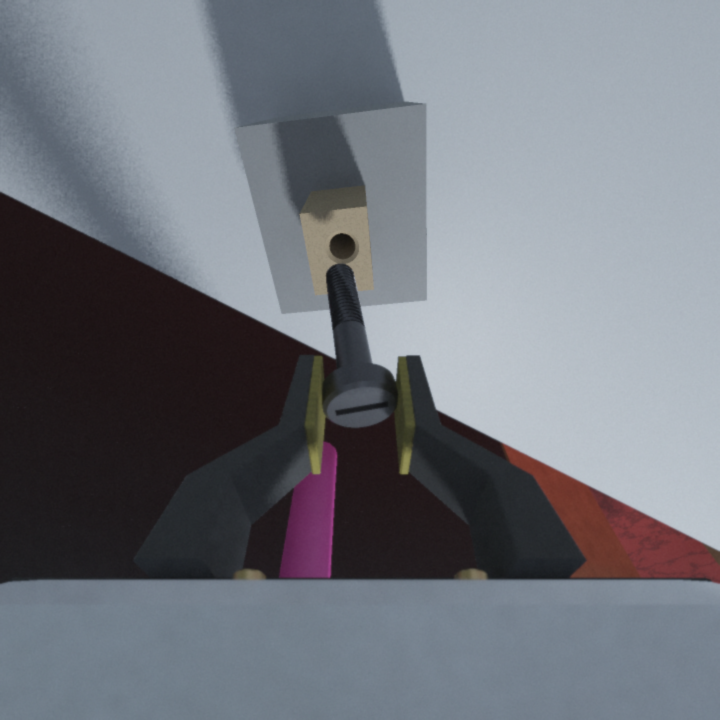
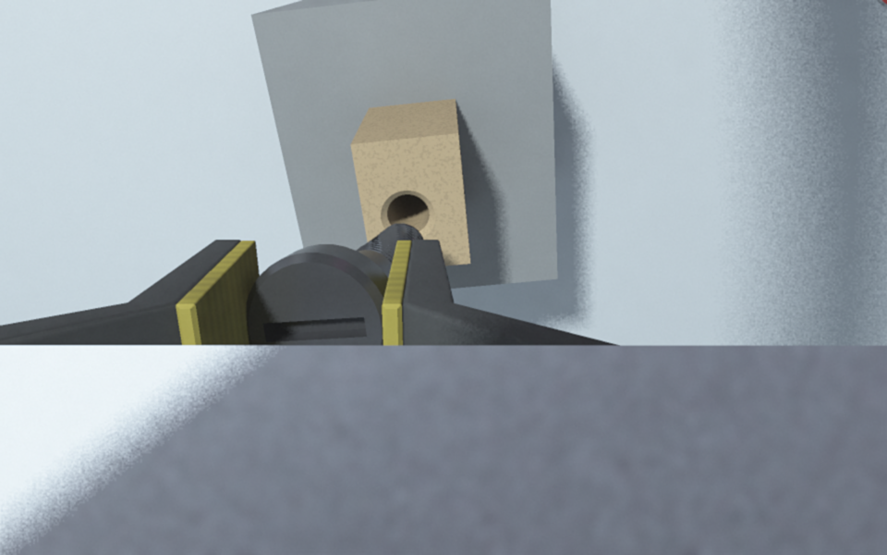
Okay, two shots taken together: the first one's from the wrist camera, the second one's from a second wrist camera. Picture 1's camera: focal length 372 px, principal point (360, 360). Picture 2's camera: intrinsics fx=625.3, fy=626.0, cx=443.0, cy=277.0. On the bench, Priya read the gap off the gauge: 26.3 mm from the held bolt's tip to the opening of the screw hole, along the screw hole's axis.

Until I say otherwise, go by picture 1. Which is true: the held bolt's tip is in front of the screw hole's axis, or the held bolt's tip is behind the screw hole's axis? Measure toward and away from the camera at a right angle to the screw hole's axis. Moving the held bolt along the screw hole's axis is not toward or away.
behind
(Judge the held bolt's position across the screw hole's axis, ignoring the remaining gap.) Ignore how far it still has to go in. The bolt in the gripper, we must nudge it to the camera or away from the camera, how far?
To the camera, 2.4 mm.
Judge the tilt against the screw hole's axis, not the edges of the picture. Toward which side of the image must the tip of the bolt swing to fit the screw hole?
Right
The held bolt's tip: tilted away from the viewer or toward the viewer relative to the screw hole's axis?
toward
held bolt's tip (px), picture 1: (339, 274)
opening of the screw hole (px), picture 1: (342, 247)
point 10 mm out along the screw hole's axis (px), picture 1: (341, 255)
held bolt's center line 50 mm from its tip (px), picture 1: (355, 367)
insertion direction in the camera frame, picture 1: [0.00, -0.58, 0.82]
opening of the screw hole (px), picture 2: (407, 216)
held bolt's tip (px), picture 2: (402, 246)
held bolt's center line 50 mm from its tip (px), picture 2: (345, 300)
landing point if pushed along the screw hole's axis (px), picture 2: (407, 208)
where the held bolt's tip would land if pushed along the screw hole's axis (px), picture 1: (342, 252)
